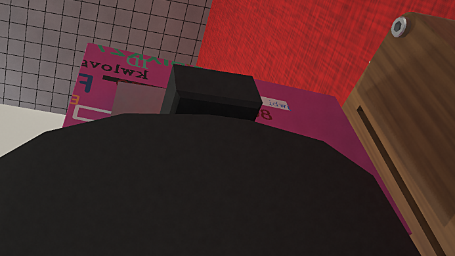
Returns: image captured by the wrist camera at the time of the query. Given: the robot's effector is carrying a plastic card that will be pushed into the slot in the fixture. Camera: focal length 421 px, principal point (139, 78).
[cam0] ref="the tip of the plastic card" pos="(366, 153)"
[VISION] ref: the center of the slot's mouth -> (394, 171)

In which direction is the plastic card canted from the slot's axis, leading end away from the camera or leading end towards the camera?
away

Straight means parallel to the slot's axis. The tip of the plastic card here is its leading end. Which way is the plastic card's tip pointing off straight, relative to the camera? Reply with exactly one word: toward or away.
away

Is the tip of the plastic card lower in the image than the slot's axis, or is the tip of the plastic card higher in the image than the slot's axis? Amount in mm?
higher, 3.7 mm

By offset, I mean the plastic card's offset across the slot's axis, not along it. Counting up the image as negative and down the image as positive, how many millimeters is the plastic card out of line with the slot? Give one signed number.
-3.7 mm

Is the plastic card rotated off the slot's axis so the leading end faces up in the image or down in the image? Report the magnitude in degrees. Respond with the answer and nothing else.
down, 2°

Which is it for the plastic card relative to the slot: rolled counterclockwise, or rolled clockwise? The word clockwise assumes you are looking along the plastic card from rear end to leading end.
counterclockwise

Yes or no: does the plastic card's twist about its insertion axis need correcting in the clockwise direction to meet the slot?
Yes

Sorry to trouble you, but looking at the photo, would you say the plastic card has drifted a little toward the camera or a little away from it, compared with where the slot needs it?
away

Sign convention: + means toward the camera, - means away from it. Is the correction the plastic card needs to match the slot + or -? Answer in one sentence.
The correction is +.
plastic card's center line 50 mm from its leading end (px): (200, 119)
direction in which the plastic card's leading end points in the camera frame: [0.97, 0.21, 0.09]
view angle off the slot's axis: 54°
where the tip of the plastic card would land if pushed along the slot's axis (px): (386, 156)
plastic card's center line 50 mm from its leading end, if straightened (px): (198, 124)
